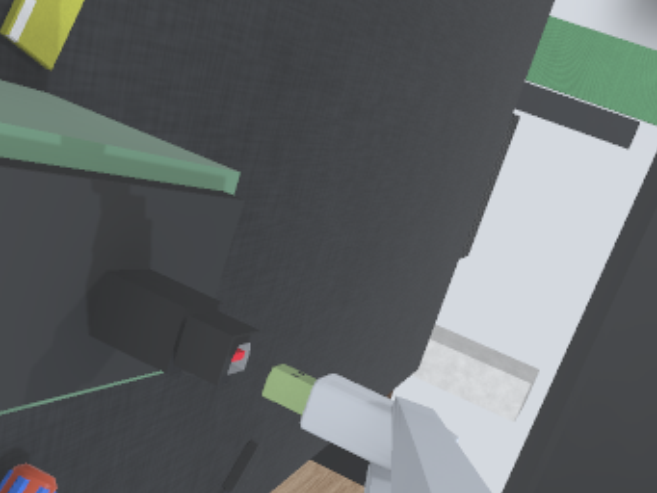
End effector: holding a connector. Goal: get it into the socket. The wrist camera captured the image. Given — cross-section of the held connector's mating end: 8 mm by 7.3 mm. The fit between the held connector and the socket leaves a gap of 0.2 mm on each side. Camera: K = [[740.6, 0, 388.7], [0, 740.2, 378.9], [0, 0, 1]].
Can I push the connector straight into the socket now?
No. Move the connector 1 mm up in the image. Then guide it straight in.
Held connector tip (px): [273, 378]
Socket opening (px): [240, 358]
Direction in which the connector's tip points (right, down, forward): [-0.89, -0.41, 0.22]
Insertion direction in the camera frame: [-0.89, -0.41, 0.22]
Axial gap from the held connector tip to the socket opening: 10 mm
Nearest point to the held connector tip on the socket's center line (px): [274, 374]
